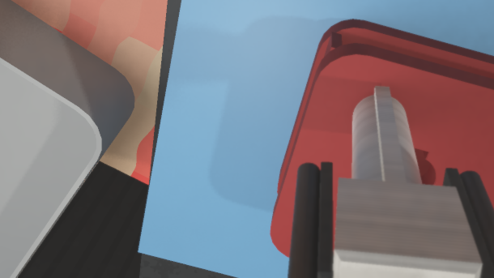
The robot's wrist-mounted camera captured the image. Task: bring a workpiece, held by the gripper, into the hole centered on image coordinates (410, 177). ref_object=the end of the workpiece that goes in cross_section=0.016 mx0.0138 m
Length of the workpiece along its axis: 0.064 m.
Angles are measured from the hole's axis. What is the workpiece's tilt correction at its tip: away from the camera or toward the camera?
The tip needs 6° toward the camera.

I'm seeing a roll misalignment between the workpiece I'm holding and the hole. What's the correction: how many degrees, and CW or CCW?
14° CW

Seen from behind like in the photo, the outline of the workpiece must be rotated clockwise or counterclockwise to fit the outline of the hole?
clockwise

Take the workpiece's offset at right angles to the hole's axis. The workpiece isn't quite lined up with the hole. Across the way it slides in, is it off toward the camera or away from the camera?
toward

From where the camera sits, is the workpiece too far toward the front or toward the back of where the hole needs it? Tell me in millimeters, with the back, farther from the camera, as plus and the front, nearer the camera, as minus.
-22 mm

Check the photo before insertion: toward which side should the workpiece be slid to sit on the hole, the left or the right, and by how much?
The right, 5 mm
